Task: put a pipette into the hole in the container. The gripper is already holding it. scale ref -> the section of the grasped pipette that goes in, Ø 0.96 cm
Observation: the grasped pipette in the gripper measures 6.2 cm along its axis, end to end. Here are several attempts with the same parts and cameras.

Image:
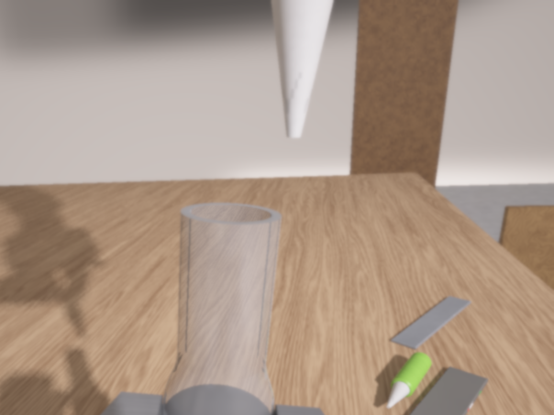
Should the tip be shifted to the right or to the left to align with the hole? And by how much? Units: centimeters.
Left, 0.8 cm
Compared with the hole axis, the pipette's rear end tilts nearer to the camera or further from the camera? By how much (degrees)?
Nearer, 3°
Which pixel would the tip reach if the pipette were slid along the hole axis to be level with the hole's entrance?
(285, 209)
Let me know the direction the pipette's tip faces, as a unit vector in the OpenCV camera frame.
[0.03, 0.92, 0.39]
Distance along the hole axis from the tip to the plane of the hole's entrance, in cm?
1.0 cm

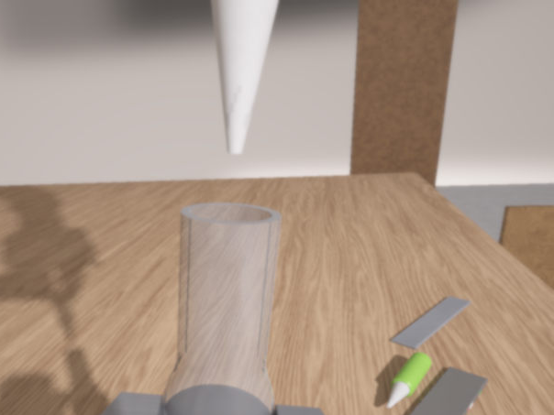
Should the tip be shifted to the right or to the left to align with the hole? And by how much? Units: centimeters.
0.0 cm
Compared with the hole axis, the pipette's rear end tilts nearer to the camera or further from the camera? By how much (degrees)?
0°
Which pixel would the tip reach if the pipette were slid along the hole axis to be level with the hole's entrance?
(230, 212)
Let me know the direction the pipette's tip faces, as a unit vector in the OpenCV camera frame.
[-0.03, 0.94, 0.34]
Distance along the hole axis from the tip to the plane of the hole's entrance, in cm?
0.8 cm
